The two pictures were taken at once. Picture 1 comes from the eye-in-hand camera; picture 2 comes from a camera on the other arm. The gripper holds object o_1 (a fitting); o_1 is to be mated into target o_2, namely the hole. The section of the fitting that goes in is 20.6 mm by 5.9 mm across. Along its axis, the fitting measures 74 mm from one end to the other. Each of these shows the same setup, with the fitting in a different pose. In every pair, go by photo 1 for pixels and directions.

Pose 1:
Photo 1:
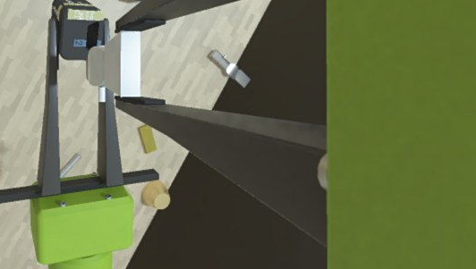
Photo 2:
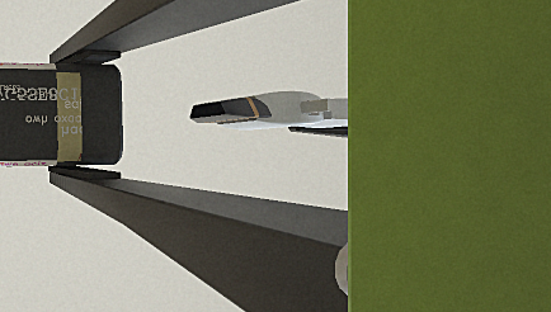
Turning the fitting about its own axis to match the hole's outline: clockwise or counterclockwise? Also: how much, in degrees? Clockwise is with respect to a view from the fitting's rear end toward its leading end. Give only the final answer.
0.0°
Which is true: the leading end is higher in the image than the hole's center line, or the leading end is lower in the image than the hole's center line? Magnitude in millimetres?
lower, 12 mm
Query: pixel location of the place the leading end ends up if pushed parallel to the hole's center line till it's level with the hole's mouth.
(79, 55)
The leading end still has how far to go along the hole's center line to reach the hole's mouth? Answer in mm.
27 mm

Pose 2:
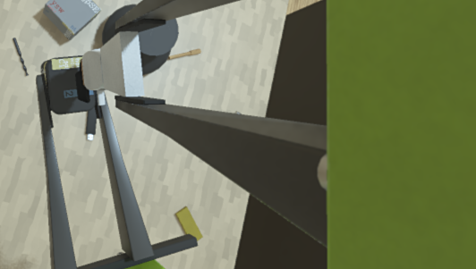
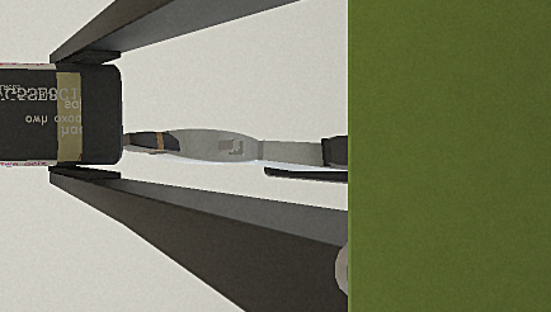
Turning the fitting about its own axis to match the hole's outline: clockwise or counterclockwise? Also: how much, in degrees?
counterclockwise, 0.5°
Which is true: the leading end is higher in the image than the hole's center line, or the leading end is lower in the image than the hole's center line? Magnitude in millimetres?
higher, 8 mm
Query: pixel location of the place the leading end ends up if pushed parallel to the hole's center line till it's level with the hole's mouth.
(80, 72)
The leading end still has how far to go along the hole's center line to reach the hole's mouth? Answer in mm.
8 mm

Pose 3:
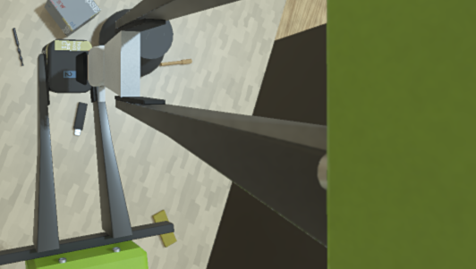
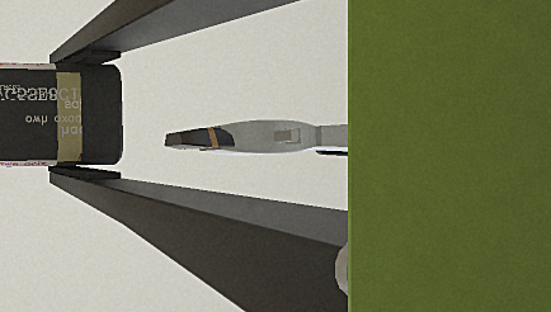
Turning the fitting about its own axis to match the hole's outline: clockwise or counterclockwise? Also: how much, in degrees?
0.0°
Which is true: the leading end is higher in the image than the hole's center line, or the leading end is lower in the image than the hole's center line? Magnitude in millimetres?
0 mm
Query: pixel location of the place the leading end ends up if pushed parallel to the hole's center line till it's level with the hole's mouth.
(81, 68)
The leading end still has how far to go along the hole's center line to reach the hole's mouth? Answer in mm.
21 mm

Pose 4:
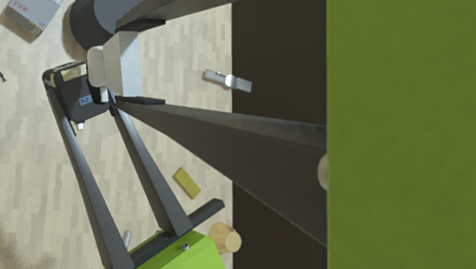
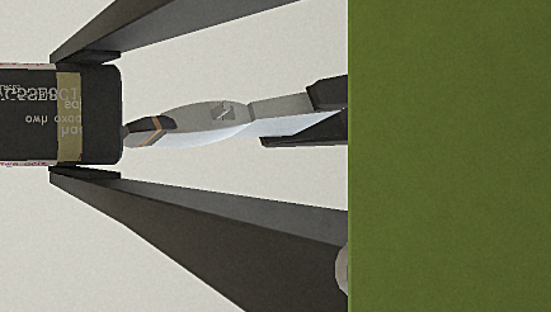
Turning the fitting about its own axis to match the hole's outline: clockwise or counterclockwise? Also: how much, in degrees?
counterclockwise, 14.2°
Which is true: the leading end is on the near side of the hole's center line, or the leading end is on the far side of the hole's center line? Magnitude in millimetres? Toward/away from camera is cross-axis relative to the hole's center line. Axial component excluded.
near side, 8 mm
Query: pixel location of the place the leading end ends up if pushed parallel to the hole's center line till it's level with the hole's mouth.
(83, 67)
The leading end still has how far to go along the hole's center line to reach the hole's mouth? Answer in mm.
10 mm

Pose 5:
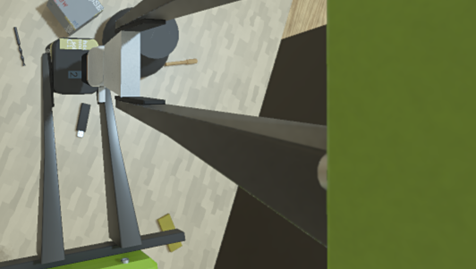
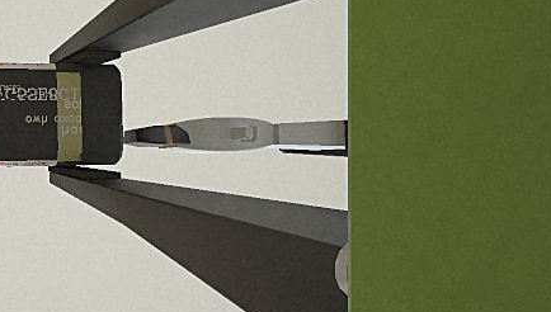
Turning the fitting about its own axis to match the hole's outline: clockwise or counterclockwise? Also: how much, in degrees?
0.0°
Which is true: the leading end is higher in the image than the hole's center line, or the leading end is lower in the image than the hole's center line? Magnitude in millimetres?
0 mm
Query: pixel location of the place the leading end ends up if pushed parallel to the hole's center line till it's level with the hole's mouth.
(86, 68)
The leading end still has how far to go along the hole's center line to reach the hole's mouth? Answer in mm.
7 mm
